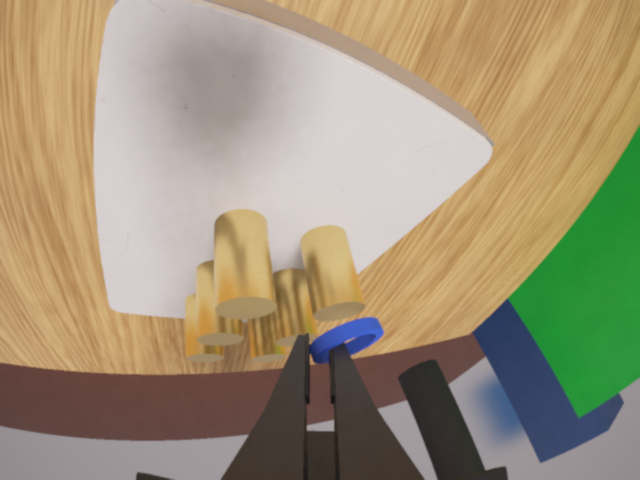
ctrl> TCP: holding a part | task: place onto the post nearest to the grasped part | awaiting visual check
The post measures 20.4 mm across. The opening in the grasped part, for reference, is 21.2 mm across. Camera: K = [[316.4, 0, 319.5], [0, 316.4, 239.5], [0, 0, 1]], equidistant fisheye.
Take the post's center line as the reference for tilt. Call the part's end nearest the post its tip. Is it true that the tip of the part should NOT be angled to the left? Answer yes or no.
yes
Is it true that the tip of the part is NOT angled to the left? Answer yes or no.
no
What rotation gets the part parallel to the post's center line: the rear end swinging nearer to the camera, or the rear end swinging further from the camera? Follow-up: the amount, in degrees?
further, 3 deg
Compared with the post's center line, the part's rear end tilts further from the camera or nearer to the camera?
nearer
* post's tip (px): (339, 312)
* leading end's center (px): (343, 335)
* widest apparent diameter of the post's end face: 53 px
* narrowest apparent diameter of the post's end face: 16 px
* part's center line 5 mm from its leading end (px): (349, 347)
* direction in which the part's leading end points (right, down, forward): [-0.35, -0.75, 0.55]
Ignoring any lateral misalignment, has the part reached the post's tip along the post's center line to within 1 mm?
no
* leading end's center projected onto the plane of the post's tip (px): (338, 312)
